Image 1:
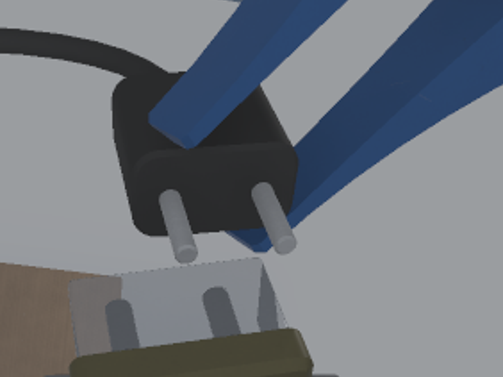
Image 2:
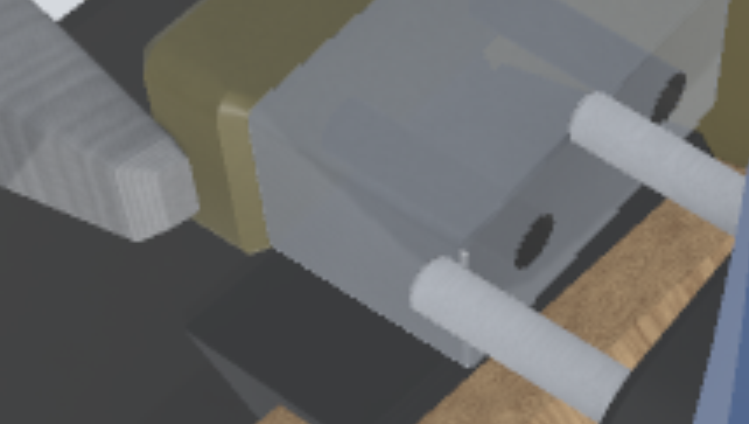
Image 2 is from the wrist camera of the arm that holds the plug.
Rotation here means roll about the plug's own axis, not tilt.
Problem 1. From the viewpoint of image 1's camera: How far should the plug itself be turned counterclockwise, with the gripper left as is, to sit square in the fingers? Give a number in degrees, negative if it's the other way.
31.9
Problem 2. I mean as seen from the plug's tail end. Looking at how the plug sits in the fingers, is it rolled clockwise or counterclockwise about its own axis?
Counterclockwise
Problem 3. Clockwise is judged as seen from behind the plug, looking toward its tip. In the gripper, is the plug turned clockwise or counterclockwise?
Counterclockwise
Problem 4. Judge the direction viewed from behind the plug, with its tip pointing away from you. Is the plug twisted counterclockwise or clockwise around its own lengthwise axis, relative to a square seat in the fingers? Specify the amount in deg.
Counterclockwise, 31.9 degrees
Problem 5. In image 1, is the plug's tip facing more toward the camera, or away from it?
Toward
